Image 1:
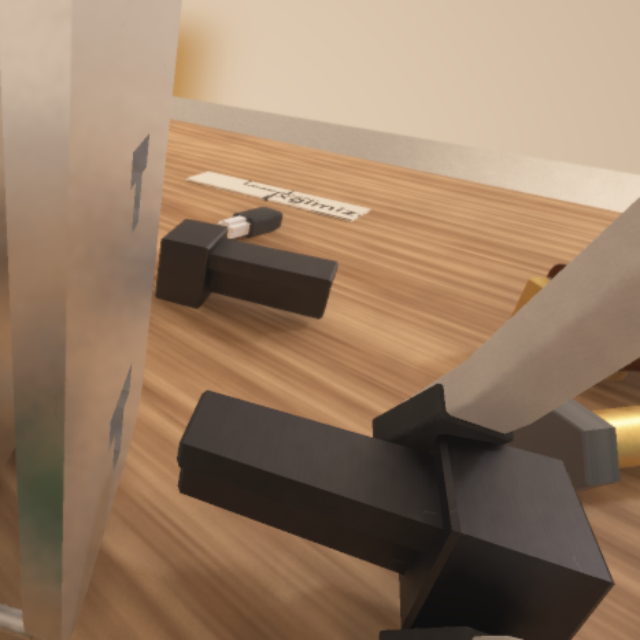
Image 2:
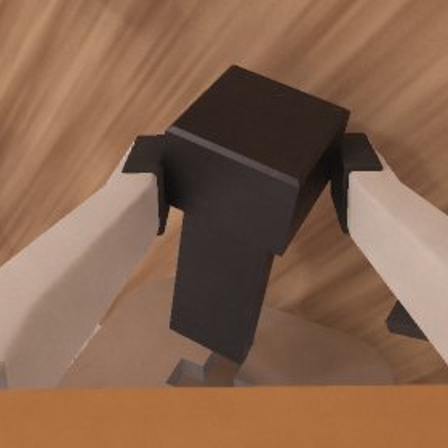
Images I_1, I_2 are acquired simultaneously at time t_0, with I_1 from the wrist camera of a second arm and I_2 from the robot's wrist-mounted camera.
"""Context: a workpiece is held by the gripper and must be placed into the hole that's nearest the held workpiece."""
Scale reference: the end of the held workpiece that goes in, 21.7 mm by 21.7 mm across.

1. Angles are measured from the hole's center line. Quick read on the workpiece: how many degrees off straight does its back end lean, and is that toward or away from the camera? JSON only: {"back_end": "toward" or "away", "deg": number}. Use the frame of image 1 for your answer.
{"back_end": "toward", "deg": 7}
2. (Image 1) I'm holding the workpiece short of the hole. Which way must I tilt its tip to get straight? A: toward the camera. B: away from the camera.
A
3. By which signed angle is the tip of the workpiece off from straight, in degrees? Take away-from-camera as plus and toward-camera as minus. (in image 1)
+7°
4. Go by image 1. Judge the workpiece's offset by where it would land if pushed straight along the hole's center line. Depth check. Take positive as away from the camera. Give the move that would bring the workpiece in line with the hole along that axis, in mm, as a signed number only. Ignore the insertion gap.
-2
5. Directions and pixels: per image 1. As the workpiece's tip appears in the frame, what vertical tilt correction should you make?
Tip tilted down
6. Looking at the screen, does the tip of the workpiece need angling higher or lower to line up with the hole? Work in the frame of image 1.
Lower
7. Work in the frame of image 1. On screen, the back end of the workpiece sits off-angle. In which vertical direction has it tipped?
Down
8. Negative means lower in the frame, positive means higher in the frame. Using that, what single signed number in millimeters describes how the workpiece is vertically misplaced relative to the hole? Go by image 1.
-1 mm
